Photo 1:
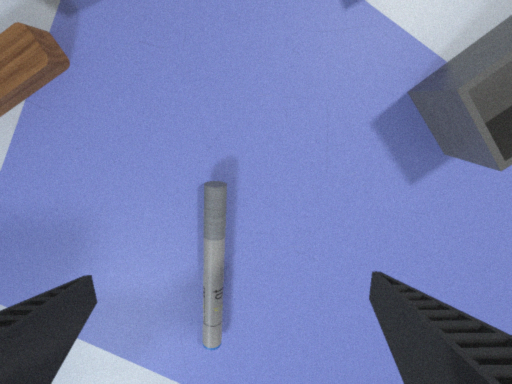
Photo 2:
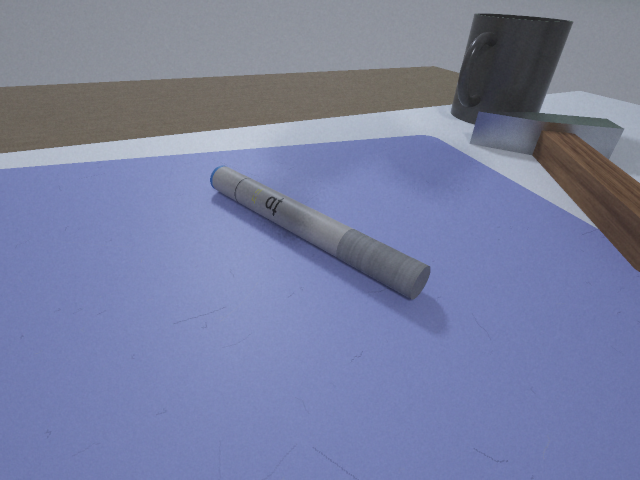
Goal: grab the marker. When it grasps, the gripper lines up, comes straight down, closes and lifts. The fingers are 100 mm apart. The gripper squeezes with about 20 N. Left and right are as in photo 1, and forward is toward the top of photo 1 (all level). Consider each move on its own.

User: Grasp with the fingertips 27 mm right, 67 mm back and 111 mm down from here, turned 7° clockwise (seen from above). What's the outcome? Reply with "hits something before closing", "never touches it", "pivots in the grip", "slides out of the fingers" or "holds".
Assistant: hits something before closing

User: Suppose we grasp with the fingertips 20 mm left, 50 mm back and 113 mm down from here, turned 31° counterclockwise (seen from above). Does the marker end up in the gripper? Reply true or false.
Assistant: true

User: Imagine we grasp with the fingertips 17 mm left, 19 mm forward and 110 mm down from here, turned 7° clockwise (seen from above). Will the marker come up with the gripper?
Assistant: No.
